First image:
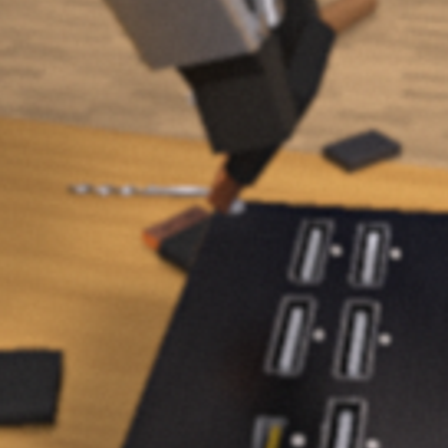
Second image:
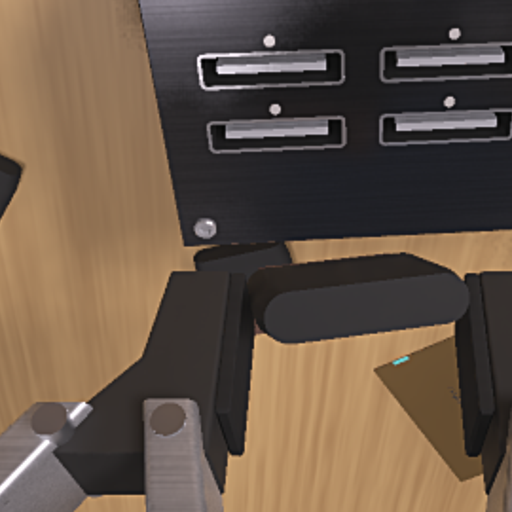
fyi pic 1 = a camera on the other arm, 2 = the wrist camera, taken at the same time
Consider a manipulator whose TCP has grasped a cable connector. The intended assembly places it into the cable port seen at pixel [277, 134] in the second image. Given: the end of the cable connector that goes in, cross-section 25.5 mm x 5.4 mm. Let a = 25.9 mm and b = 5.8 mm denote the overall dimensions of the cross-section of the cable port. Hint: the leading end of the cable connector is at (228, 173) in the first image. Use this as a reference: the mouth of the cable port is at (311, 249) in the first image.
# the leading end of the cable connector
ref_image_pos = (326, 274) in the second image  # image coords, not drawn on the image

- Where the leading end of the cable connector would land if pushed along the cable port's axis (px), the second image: (321, 203)
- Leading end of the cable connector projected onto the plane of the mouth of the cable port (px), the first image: (233, 263)
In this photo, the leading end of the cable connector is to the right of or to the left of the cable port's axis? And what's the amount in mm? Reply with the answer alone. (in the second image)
8.7 mm right
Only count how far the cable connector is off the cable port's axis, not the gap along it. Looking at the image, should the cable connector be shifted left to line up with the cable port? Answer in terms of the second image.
Yes
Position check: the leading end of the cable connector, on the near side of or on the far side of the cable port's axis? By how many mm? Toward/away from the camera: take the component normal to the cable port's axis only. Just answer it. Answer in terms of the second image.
16.9 mm to the far side
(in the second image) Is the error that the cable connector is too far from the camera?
Yes
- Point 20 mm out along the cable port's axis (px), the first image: (310, 173)
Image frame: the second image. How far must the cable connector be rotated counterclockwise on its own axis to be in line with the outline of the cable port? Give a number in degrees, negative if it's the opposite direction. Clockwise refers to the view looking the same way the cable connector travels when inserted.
0
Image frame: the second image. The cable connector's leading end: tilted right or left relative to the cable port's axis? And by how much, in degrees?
8 deg left
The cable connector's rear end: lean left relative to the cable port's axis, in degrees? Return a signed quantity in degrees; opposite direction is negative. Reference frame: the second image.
-8
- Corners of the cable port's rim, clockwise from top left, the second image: (209, 124), (342, 118), (342, 144), (213, 150)
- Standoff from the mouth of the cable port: 23.2 mm
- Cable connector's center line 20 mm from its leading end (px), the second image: (346, 290)
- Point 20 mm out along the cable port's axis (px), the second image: (276, 190)
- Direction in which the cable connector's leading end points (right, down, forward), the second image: [-0.19, -0.09, 0.98]
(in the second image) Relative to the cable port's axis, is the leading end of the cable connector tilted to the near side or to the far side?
Far side
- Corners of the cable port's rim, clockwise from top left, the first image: (306, 221), (330, 222), (317, 280), (291, 278)
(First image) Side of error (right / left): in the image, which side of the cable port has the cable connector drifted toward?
Left
